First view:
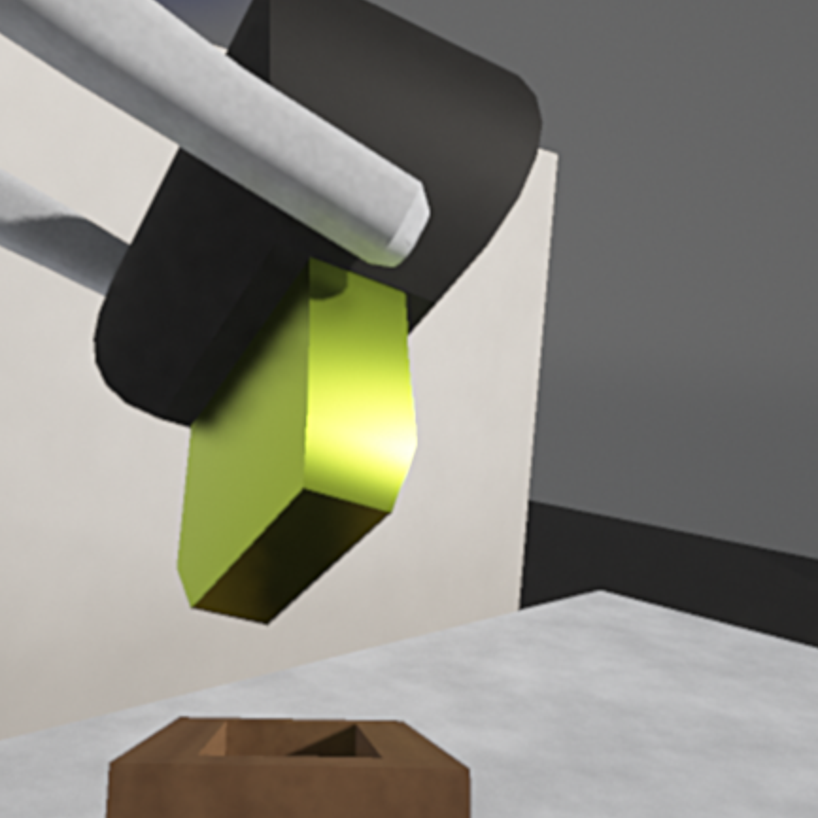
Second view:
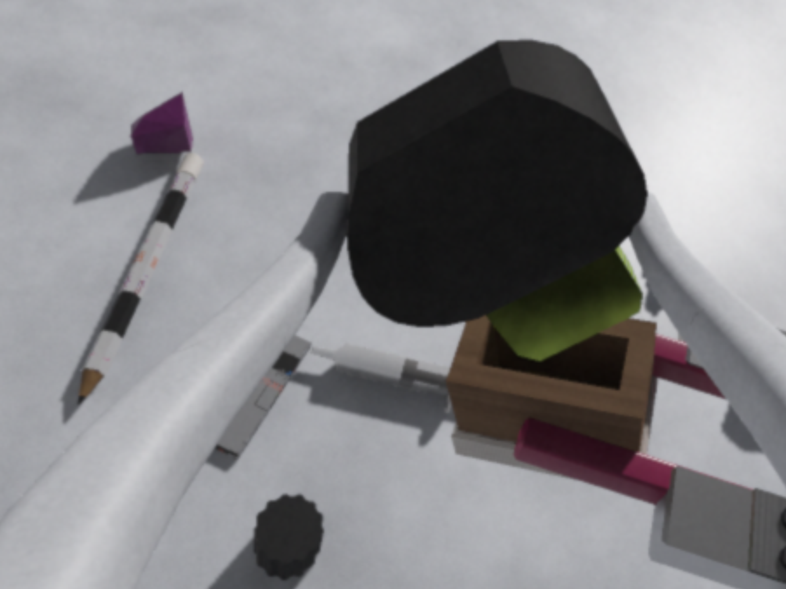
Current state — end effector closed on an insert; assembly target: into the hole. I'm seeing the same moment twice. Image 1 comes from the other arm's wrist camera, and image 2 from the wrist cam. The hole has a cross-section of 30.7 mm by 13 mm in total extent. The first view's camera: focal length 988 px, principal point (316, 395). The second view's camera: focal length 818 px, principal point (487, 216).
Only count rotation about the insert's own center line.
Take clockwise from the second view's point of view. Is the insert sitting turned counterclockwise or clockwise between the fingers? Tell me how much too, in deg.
9° counterclockwise
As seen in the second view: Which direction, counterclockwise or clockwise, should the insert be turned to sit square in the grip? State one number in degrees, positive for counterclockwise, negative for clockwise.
-9
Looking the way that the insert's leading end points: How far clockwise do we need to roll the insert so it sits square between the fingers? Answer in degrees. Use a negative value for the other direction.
9
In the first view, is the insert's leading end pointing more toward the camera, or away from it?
toward
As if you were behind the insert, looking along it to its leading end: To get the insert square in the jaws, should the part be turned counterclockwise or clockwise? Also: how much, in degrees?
9° clockwise
